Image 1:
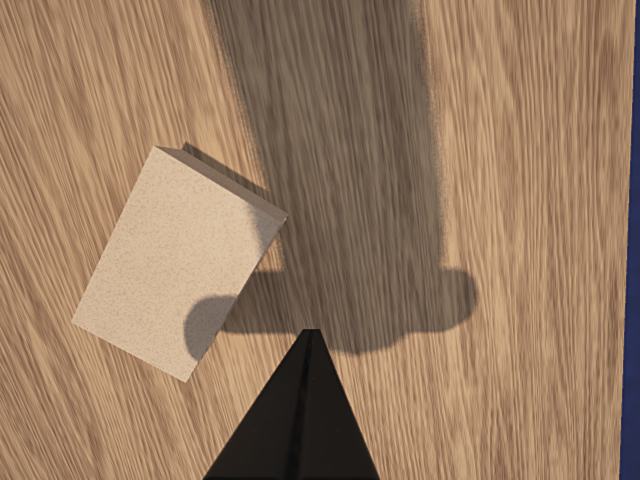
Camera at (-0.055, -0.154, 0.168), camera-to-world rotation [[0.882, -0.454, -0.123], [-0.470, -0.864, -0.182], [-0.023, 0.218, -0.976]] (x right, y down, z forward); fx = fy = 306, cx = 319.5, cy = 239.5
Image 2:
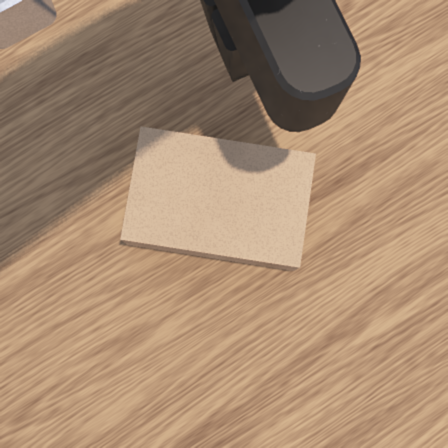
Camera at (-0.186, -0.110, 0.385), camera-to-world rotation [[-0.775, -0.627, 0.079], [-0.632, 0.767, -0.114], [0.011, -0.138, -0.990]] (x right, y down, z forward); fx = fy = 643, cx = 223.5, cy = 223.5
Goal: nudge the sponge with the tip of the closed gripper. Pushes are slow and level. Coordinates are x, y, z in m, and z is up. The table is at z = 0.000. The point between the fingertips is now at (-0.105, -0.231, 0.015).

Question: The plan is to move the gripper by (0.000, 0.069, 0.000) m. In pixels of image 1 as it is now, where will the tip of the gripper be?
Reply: (249, 231)

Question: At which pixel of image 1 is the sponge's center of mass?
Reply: (184, 265)

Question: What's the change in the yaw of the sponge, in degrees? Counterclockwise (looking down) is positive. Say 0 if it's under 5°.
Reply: 20
